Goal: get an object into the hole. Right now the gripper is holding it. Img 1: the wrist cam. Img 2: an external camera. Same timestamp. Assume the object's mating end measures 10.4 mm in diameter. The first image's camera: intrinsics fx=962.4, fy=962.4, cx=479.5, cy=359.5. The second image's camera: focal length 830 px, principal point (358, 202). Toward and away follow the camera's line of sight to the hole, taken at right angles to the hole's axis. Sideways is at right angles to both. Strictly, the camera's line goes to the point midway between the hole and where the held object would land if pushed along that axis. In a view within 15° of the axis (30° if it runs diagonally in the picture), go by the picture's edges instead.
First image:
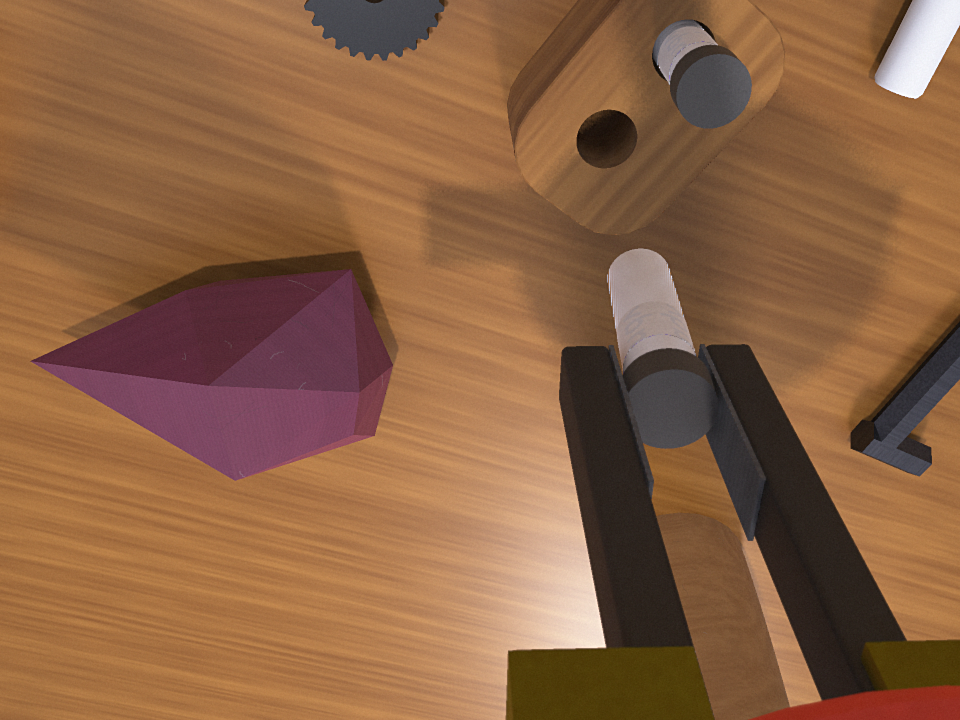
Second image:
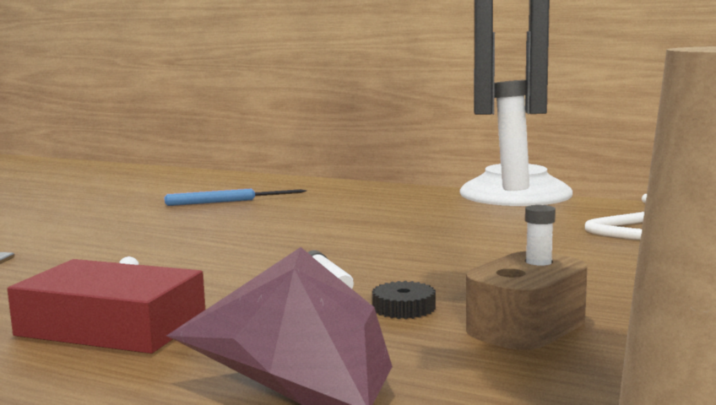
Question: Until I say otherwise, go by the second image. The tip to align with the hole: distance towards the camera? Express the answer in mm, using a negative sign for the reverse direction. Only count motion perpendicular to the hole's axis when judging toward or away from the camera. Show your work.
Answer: The second image: tip at (516, 188), hole at (510, 272)
The first image: tip at (638, 274), hole at (606, 139)
Let g be the gap along the axis, d the offset away from the second image's camera, and s the offset to the right in the second image
s ≈ 1.4 mm
In the second image it looks 32.4 mm out along the axis: 0.95 g + 0.3 d = 32.4
In the first image it looks 22.7 mm out along the axis: 0.38 g - 0.8 d + 0.46 s = 22.7
Solving: g = 37.2 mm, d = -9.9 mm
Answer: -9.9
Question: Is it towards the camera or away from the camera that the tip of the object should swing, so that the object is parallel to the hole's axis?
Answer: Away
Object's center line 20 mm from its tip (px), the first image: (651, 331)
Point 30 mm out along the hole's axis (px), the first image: (632, 203)
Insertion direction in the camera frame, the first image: [-0.04, -0.55, 0.83]
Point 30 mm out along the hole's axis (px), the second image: (512, 201)
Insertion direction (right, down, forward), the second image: [0.02, 0.97, 0.22]
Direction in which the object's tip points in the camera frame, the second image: [0.09, 0.98, 0.17]
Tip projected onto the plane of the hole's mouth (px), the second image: (514, 280)
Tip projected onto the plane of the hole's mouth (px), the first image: (605, 186)
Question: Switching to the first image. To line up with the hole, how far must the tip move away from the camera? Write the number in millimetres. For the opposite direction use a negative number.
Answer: -9.2
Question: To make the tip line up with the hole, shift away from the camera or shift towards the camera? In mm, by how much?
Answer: 9.2 mm towards
